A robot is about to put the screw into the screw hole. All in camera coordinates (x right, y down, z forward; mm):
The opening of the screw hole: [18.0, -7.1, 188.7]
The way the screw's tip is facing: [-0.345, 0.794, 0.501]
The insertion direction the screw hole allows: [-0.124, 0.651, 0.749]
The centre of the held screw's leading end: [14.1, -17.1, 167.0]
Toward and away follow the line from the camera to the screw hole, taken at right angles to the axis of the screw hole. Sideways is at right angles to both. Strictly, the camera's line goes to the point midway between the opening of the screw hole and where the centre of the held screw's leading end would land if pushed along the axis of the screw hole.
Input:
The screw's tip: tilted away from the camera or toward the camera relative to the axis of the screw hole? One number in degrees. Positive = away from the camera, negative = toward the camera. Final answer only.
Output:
-19
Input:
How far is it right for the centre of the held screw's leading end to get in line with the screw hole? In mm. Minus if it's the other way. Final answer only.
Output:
4.9
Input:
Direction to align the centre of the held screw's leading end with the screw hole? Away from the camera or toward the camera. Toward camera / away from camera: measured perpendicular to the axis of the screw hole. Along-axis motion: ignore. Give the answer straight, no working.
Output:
away
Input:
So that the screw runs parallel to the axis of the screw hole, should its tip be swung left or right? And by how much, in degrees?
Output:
9° right
